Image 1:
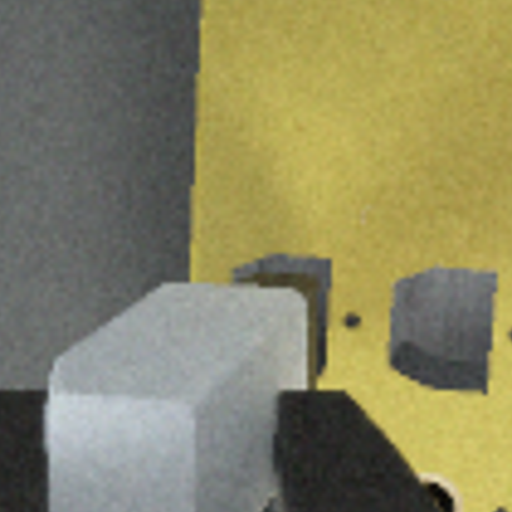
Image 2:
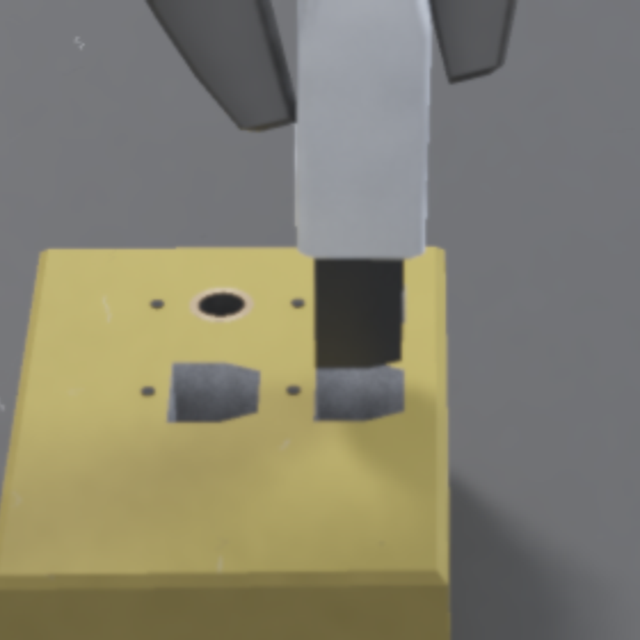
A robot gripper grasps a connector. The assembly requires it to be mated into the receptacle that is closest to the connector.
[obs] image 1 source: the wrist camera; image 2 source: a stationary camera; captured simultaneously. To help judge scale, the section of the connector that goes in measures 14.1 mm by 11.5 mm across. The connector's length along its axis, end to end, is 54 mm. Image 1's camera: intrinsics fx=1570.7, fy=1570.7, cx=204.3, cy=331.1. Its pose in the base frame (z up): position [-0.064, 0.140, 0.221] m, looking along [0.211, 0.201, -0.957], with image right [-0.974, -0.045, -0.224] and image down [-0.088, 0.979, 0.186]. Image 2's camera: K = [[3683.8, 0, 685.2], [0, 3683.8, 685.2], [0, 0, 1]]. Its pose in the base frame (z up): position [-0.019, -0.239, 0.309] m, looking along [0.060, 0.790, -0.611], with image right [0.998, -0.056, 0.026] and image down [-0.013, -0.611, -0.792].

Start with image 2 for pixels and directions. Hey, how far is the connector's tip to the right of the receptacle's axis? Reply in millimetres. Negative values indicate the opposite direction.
0

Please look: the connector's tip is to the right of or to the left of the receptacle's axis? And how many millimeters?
0 mm

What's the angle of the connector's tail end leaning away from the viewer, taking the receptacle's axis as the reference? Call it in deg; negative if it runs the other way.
3

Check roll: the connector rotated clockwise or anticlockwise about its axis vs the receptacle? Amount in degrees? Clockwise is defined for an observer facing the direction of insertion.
anticlockwise, 2°

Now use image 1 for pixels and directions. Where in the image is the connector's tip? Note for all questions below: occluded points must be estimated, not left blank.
(269, 331)

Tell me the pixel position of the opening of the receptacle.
(279, 314)

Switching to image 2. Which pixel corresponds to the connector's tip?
(357, 343)

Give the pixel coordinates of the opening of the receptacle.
(359, 390)

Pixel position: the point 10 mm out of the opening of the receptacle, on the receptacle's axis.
(357, 327)

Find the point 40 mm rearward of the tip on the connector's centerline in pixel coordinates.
(362, 66)

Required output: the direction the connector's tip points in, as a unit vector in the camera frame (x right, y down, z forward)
[-0.07, 0.82, 0.57]

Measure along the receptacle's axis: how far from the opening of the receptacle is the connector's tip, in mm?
7 mm

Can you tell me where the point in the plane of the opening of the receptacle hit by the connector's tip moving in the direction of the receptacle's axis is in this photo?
(358, 387)

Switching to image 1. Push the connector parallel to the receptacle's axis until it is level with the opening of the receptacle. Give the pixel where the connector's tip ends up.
(280, 321)
